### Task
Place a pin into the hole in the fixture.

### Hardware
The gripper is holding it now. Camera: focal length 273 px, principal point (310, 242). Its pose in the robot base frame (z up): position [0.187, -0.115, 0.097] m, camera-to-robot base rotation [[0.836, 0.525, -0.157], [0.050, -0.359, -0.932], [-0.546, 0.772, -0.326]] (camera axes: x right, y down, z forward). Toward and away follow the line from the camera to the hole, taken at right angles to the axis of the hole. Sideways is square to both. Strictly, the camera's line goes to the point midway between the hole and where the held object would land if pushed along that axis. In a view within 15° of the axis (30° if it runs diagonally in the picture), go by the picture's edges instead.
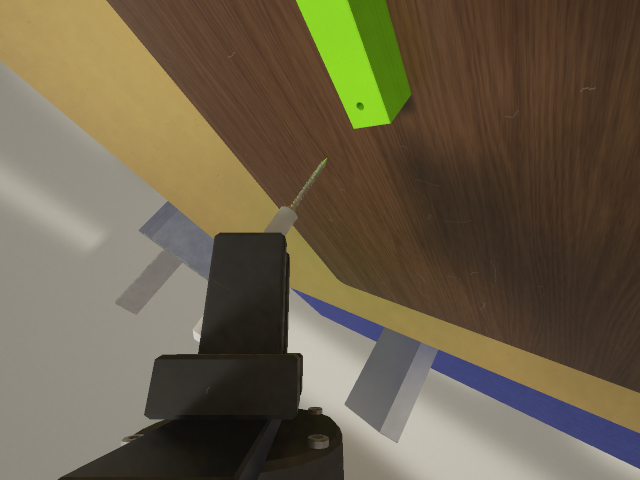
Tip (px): (327, 158)
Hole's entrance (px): (360, 106)
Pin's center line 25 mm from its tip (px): (297, 200)
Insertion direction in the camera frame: [0.55, -0.77, 0.33]
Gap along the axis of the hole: 33.8 mm
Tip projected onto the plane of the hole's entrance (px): (365, 109)
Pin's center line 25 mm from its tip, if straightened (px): (293, 200)
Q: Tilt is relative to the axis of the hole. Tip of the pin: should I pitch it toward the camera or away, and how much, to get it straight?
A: Toward, 4.8°
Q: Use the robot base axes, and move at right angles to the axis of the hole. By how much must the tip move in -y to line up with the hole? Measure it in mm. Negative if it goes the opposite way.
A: -0.3
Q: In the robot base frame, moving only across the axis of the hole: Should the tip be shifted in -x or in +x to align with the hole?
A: -x
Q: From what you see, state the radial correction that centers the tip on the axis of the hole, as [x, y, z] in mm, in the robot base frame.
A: [-2.8, 0.3, 0.0]
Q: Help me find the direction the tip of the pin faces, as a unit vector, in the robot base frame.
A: [-0.07, -0.06, -1.00]
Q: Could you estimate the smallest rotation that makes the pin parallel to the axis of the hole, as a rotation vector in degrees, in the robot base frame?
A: [4, -4, 0]
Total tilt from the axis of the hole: 5.4°
